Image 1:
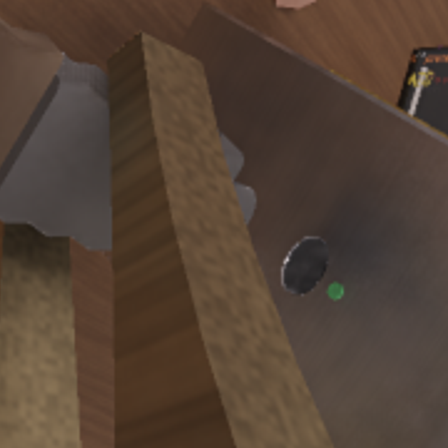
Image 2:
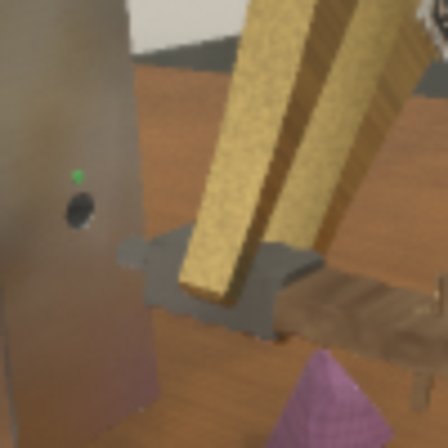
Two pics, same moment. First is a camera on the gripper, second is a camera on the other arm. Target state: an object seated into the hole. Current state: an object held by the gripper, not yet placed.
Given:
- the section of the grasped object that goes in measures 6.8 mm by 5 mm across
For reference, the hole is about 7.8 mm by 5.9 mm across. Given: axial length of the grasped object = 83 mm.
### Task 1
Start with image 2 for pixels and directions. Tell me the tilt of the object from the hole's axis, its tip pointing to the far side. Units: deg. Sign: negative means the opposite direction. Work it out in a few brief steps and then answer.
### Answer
If it were straight, the object would be seen about 55° from end-on
It's seen about 59° from end-on
Its back end leans 59 - 55 = 4° to the far side, so its tip points to the near side
Final answer: -4
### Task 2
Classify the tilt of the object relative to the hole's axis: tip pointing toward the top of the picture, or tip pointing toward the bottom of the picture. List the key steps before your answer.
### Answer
Tip at (127, 250)
50 mm back along its center line: (406, 327)
If it were straight, that would be at (406, 284)
The difference has a component of 42.8 px toward the bottom of the picture
At about 6.74 px/mm, that's 42.8 / 6.74 = 6.4 mm
Its back end leans asin(6.4 / 50) = 7° that way, so its tip points toward the top of the picture
Final answer: up
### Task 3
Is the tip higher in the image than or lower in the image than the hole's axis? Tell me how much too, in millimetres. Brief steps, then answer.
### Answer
Tip at (127, 250), hole at (80, 211)
Gap along the axis ≈ 10.7 mm
Pushed straight in, it lands at (75, 244)
Its miss has a component of 33.2 px toward the bottom of the picture
Scale that way ≈ 5.94 px/mm
Offset = 33.2 / 5.94 = 5.6 mm
Final answer: lower, 5.6 mm
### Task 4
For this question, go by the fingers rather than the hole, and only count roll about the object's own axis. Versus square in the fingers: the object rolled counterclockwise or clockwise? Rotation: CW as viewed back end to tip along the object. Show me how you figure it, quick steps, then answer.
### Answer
Across its tip, its midline runs from (126, 264) to (128, 236)
Square in the fingers, that would run from (122, 264) to (132, 236)
So it's rolled about 31° counterclockwise
Final answer: counterclockwise
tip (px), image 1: (238, 213)
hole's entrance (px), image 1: (305, 265)
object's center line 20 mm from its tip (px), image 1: (106, 162)
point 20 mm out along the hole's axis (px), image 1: (203, 237)
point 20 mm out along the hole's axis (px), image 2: (180, 222)
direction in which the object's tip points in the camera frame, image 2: [-0.87, -0.23, 0.42]
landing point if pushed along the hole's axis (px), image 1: (288, 229)
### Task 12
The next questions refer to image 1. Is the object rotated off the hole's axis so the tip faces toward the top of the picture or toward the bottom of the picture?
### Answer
down
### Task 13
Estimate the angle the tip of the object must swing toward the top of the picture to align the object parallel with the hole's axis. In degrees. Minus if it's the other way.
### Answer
2
